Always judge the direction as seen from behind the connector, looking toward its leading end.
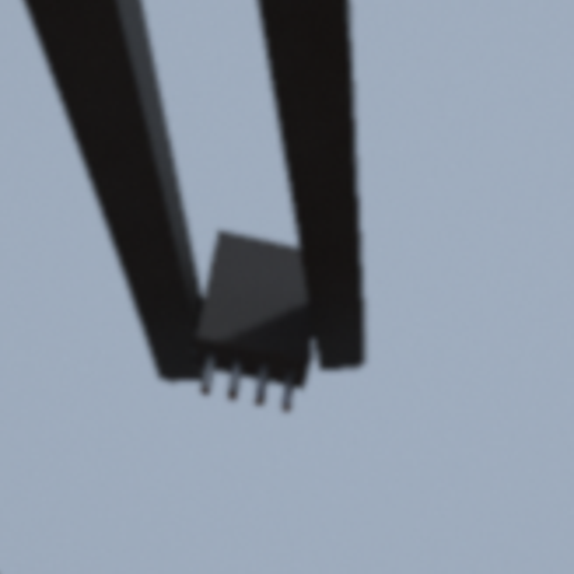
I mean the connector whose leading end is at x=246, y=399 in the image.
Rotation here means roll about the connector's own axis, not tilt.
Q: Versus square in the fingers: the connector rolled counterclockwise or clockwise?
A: counterclockwise
